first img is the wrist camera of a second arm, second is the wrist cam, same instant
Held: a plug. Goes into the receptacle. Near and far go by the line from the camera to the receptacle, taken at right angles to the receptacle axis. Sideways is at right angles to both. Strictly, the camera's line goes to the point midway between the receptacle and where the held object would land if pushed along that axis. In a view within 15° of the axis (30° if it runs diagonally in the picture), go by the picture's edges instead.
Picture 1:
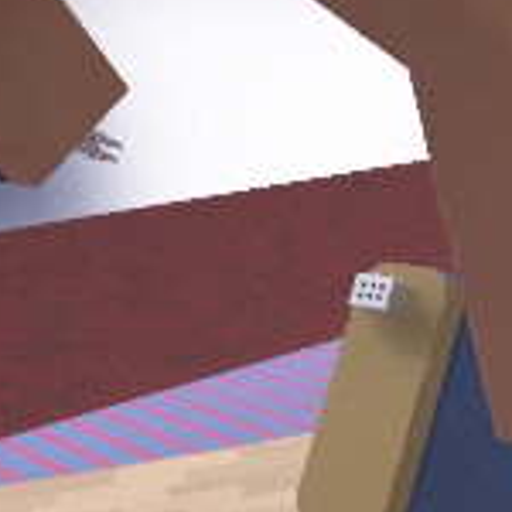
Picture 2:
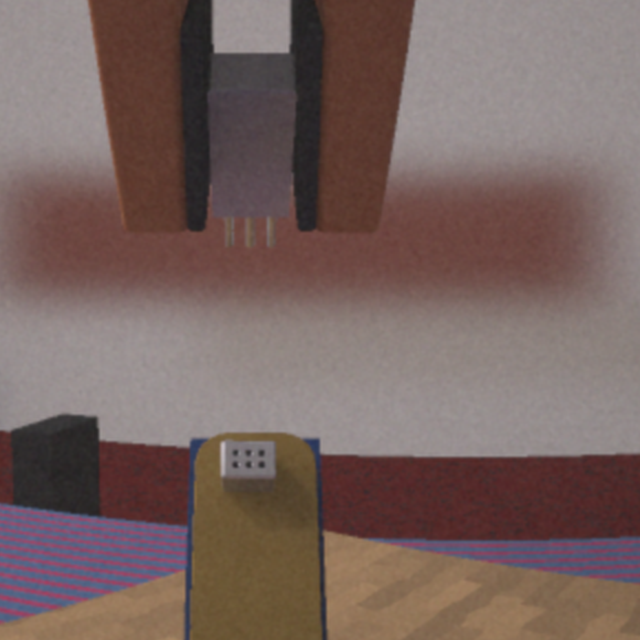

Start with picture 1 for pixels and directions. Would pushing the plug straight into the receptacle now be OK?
Yes. It's lined up and straight, so slide it straight in.
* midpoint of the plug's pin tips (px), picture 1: (107, 152)
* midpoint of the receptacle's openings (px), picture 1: (371, 291)
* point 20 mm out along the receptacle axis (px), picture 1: (311, 259)
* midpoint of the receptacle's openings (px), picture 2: (248, 458)
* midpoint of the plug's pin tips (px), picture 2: (250, 236)
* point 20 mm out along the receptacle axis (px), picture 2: (249, 415)
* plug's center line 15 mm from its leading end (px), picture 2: (251, 152)
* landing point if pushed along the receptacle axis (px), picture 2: (248, 459)
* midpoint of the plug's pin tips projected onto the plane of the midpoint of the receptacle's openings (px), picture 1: (370, 291)
